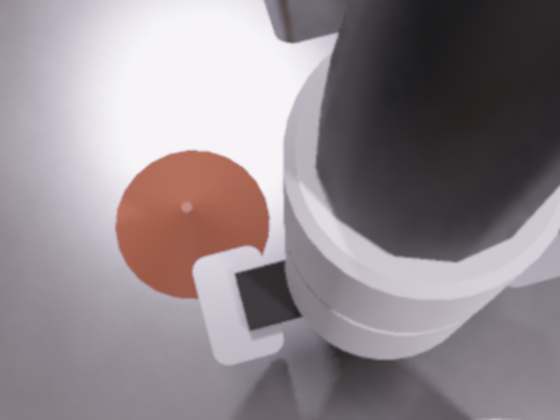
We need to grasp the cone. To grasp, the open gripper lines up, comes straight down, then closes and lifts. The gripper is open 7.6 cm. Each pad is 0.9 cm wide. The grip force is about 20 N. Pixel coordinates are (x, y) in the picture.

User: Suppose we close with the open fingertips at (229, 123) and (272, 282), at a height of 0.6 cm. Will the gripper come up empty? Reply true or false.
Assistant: true
